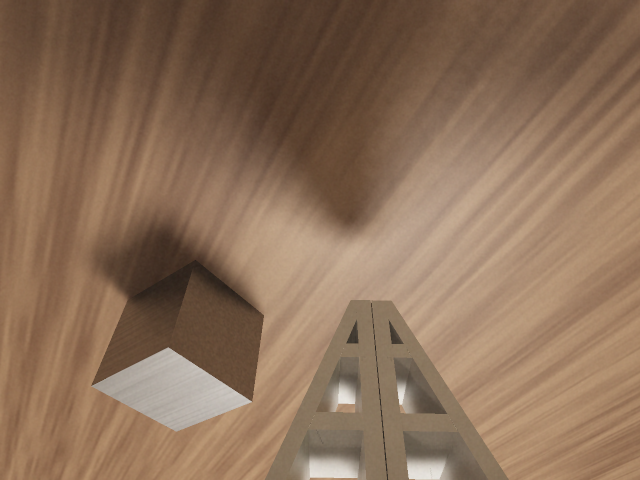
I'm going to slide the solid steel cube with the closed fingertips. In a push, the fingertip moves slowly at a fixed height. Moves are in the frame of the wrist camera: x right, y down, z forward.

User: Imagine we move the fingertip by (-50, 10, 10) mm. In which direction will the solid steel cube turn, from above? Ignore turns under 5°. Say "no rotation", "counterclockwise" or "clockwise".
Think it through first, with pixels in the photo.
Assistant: The push goes from (368, 323) to (174, 356).
In the photo, it goes mostly left.
The center of mass is at (185, 347). Projected to the push's height, it's at (177, 375).
The push's line passes above the center of mass.
Pushing left, above the center of mass, turns it counterclockwise.
Answer: counterclockwise

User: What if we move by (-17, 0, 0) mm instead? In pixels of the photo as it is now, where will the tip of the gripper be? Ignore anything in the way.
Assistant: (298, 323)
